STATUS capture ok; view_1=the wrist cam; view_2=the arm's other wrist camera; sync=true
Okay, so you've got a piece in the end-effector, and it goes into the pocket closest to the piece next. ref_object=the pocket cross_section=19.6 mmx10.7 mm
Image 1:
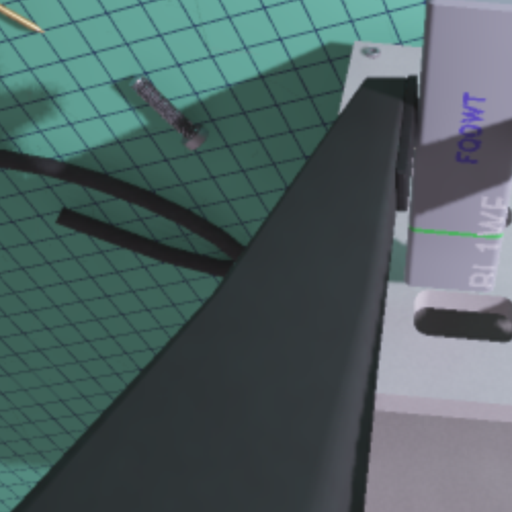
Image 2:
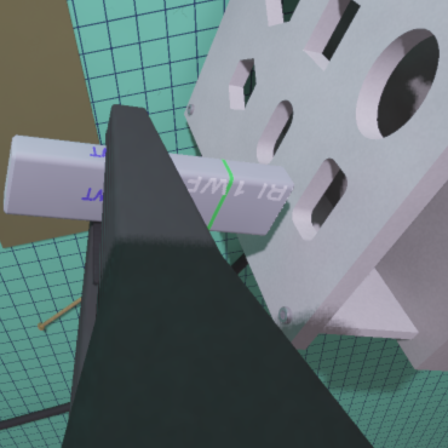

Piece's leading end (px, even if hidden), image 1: (449,275)
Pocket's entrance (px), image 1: (465,315)
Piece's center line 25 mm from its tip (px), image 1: (461,179)
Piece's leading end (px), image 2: (275,201)
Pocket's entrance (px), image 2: (317,200)
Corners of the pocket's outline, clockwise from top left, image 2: (328,152), (351,182), (307,246), (289,215)
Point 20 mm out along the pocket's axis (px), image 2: (239,190)
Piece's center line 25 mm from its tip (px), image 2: (175,191)
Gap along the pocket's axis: 8 mm
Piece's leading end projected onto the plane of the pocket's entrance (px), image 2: (304,205)
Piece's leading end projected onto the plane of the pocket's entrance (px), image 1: (444,302)
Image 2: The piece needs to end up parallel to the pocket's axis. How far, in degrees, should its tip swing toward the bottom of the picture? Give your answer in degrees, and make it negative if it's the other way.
1
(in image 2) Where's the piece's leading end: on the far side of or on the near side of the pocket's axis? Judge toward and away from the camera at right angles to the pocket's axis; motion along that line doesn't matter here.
Far side
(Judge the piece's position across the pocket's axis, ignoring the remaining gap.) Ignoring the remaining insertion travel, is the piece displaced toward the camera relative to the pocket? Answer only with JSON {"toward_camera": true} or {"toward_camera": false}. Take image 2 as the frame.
{"toward_camera": false}
